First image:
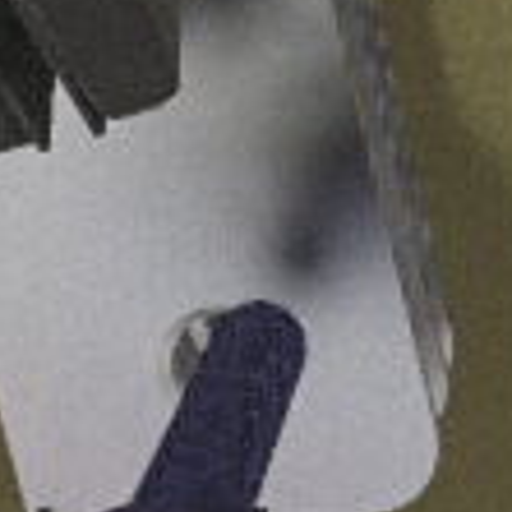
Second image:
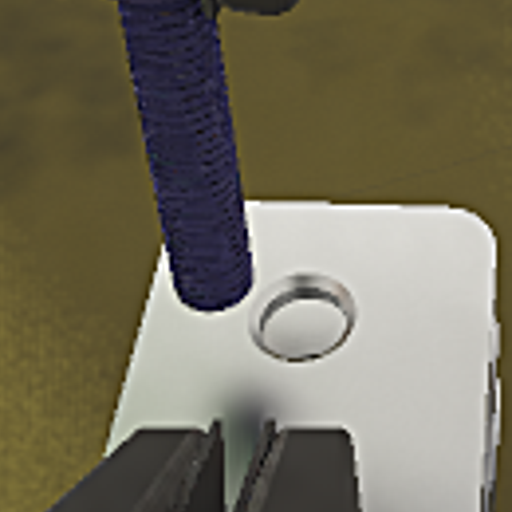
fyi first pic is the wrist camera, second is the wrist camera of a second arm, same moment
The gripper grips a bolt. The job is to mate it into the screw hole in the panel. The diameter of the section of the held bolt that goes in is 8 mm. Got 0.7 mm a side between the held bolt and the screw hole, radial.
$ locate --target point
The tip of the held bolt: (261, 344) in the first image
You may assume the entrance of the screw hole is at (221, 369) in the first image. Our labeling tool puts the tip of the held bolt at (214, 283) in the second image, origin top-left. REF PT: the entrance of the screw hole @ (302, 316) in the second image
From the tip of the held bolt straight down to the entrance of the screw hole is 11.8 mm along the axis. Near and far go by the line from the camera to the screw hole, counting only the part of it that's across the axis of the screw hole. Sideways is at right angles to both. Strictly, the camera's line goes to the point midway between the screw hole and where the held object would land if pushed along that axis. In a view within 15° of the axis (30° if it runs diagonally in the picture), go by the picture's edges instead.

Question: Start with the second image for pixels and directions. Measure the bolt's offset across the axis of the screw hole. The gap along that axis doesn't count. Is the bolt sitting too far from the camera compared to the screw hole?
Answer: No
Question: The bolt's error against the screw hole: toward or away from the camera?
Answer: Toward
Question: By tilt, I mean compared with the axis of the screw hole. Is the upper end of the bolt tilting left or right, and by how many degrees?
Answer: Right, 3 degrees
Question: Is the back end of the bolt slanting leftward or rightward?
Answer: It slants rightward.
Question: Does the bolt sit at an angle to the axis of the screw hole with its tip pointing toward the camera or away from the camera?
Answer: toward
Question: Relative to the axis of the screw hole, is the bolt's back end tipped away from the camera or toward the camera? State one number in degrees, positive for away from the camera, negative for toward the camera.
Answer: 3
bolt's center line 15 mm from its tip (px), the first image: (228, 422)
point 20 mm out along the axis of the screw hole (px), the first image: (178, 456)
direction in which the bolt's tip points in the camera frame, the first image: [0.06, -0.23, 0.97]
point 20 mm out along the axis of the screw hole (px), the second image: (278, 192)
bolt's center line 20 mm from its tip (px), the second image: (189, 135)
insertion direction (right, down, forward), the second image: [0.03, 0.72, 0.69]
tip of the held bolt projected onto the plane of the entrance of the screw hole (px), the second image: (232, 353)
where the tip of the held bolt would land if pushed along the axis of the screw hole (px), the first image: (280, 300)
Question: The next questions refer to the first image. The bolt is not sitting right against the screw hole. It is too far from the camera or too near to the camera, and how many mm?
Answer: Too near to the camera, by 8 mm.
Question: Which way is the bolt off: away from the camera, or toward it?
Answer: toward
